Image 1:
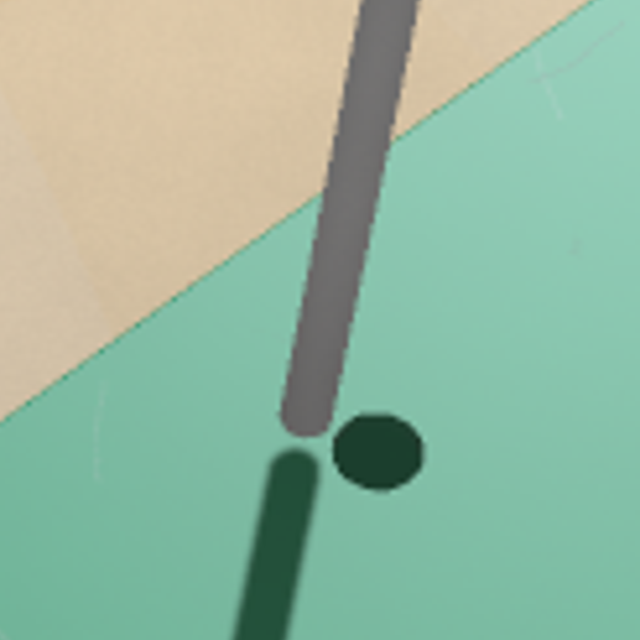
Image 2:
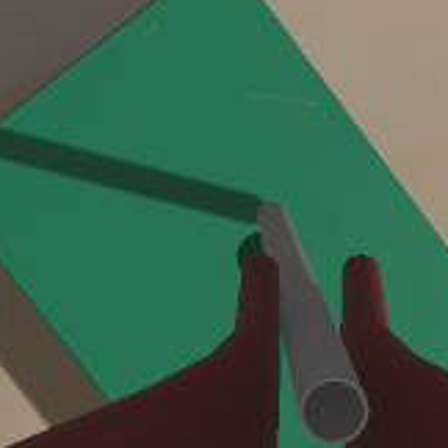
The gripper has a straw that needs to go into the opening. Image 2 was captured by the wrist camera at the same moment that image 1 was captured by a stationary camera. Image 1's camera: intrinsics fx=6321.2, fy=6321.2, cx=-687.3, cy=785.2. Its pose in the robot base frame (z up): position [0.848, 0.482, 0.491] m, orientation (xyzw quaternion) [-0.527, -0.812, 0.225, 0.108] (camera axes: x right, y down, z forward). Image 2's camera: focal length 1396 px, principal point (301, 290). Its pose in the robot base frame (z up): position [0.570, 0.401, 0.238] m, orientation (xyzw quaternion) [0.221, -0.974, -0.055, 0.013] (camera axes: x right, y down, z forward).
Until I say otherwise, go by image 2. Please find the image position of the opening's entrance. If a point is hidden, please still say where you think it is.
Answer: (262, 257)

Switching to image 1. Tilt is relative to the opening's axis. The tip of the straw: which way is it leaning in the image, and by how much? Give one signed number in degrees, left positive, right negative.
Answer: 2°

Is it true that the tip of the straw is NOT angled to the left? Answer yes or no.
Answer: no

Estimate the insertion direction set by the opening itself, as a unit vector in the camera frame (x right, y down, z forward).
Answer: [0.06, 0.48, 0.88]

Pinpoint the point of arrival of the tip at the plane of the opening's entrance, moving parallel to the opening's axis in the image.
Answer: (302, 439)

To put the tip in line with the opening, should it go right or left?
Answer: Right

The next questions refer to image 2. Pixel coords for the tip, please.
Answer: (272, 217)

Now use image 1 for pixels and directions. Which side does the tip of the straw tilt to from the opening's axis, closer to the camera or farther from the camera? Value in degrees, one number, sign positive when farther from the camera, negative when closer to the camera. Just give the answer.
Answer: -4

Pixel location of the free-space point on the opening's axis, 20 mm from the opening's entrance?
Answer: (399, 322)

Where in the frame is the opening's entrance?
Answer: (378, 451)

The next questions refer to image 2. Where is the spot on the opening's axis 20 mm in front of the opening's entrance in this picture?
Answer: (258, 271)

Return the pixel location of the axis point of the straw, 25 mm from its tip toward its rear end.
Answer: (279, 238)

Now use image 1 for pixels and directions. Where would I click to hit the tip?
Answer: (305, 416)

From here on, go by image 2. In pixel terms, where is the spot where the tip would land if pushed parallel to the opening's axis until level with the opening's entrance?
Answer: (272, 215)
